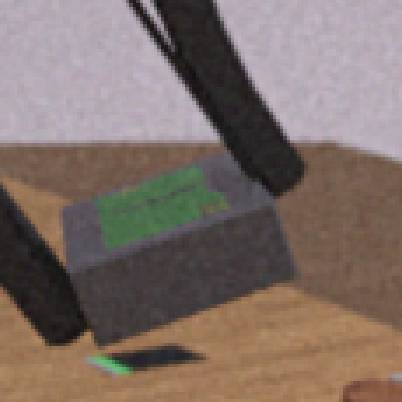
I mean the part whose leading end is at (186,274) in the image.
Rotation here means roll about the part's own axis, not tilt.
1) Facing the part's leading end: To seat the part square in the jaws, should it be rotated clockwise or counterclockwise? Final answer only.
Counterclockwise
